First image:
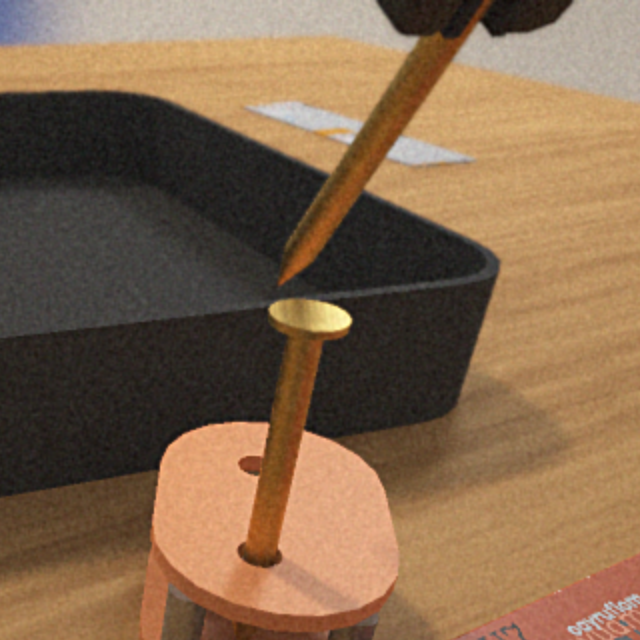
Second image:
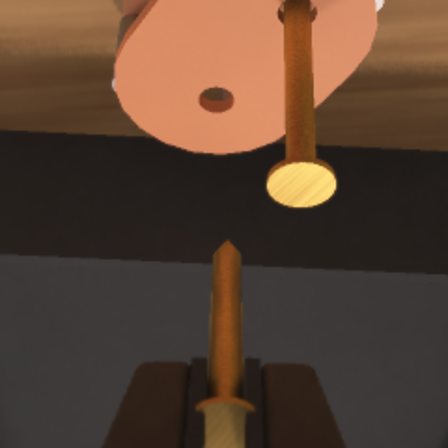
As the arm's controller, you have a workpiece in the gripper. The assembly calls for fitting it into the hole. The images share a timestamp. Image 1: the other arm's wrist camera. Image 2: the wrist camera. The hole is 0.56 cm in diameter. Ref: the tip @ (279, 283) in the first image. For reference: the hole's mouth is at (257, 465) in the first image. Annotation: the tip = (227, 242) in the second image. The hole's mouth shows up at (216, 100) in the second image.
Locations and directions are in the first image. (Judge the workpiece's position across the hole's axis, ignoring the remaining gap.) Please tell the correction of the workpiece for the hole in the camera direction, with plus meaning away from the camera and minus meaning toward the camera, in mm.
+1.5 mm

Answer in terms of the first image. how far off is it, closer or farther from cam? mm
closer, 1.5 mm

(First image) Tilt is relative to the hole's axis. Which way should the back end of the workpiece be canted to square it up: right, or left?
It should be canted left.

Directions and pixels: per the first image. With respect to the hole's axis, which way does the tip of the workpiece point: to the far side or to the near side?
far side

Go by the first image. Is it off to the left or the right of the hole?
left
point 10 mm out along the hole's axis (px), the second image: (214, 148)
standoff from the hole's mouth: 0.0276 m
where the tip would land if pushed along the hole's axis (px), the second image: (231, 100)
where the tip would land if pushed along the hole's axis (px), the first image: (244, 469)
